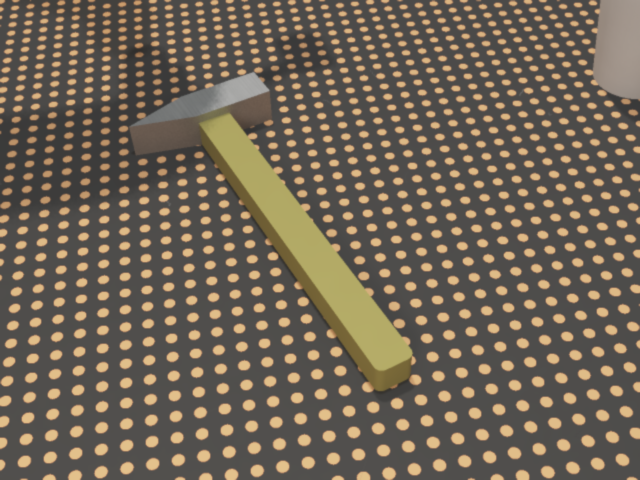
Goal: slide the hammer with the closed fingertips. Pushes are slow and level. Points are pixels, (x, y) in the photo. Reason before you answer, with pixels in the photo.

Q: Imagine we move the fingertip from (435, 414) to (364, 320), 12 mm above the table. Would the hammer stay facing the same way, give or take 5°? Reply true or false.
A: Center of mass: (222, 128)
Looking along the push, its line passes 1 mm left of the center of mass.
That leaves almost no lever to turn it.
Answer: true
